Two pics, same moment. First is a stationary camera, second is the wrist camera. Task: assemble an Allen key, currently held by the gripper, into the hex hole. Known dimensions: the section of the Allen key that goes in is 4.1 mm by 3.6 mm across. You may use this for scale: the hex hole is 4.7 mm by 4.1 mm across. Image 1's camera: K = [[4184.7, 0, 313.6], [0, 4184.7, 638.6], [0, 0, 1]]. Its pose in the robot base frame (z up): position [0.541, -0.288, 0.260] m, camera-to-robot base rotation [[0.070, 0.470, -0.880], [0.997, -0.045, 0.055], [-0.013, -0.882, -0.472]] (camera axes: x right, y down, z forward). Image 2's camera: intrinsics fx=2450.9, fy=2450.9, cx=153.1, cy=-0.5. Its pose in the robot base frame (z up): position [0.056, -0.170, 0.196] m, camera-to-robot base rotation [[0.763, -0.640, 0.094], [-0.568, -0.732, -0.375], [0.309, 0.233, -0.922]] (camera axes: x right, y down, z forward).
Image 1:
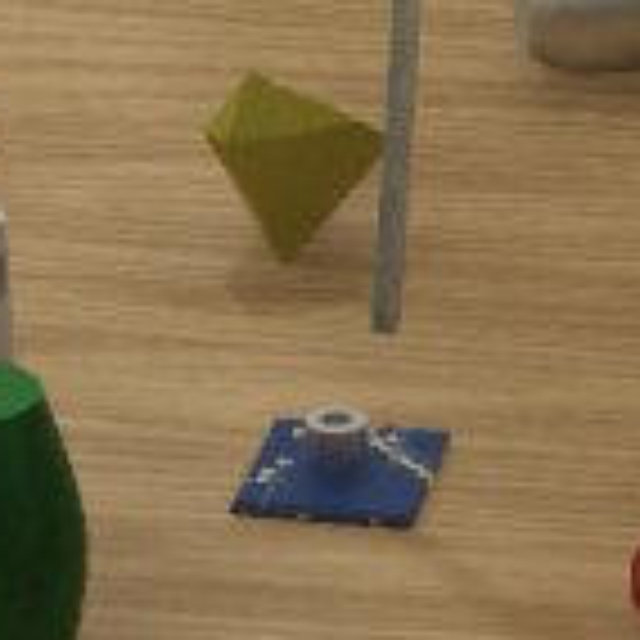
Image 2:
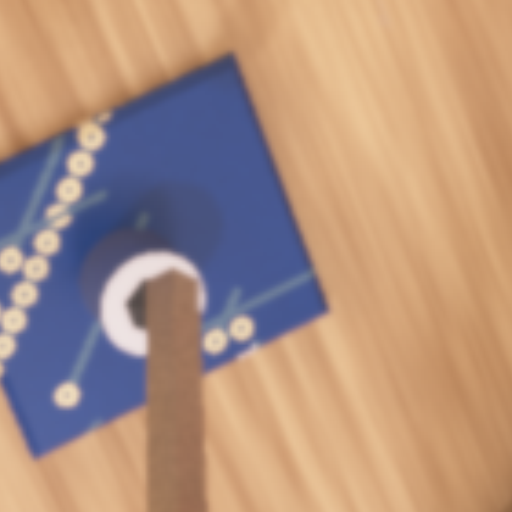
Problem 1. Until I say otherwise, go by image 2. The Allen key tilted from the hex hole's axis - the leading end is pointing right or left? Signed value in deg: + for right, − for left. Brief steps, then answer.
Leading end at (172, 291)
20 mm back along its center line: (175, 441)
If it were straight, that would be at (276, 403)
The difference has a component of 95.6 px left
At about 15.58 px/mm, that's 95.6 / 15.58 = 6.1 mm
Its tail end leans asin(6.1 / 20) = 18° that way, so its leading end points right
Answer: 18
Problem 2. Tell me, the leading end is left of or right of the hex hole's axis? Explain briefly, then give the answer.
Leading end at (172, 291), hex hole at (153, 304)
Gap along the axis ≈ 12.3 mm
Pushed straight in, it lands at (119, 234)
Its miss has a component of 33.5 px left
Scale that way ≈ 13.02 px/mm
Offset = 33.5 / 13.02 = 2.6 mm
Answer: left
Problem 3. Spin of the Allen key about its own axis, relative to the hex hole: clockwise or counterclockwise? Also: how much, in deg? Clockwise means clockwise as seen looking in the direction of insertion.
clockwise, 20°
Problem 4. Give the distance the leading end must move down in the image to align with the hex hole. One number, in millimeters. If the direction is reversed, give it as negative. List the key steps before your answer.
Leading end at (172, 291), hex hole at (153, 304)
Gap along the axis ≈ 12.3 mm
Pushed straight in, it lands at (119, 234)
Its miss has a component of 74.0 px up in the image
Scale that way ≈ 12.79 px/mm
Offset = 74.0 / 12.79 = 5.8 mm
Answer: 5.8
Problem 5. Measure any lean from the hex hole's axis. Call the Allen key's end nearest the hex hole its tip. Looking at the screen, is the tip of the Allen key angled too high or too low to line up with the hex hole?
Too high
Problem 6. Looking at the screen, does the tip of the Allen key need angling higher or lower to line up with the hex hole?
Lower
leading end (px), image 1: (384, 333)
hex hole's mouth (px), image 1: (336, 419)
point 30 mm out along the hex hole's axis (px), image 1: (333, 199)
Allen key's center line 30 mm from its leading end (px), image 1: (401, 93)
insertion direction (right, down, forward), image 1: [0.01, 0.88, 0.47]
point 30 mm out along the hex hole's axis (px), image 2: (300, 470)
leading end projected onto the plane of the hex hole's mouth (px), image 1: (385, 421)
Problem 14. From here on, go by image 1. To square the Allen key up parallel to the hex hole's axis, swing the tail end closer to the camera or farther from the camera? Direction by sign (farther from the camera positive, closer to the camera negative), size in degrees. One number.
-18
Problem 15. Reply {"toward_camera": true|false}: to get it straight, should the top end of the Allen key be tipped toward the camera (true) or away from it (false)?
{"toward_camera": true}
